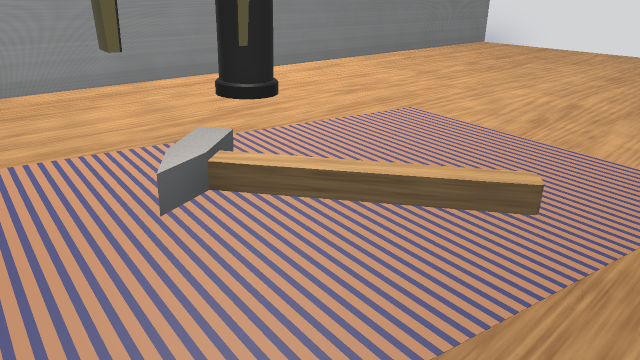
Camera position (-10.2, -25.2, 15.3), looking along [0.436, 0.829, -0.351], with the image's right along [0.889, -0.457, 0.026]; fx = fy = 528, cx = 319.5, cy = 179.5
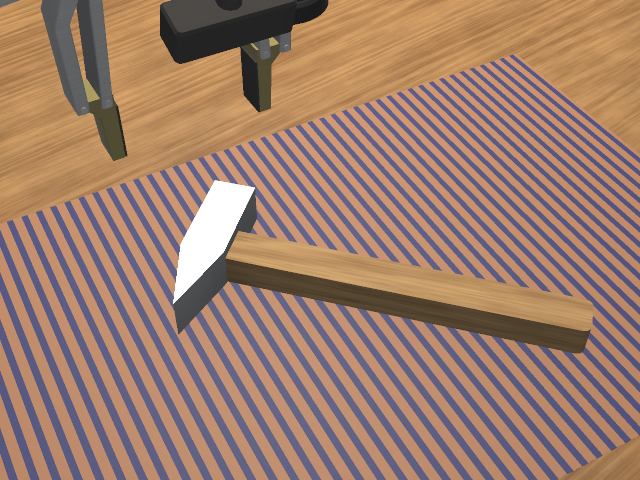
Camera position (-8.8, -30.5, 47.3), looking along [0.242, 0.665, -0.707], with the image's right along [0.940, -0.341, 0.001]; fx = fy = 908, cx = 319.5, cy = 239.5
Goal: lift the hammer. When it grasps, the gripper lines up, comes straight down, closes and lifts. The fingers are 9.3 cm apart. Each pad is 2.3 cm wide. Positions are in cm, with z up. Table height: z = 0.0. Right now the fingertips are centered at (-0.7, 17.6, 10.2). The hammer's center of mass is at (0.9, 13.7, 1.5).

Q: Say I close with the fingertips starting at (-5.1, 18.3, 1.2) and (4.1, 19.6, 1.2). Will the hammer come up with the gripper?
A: No
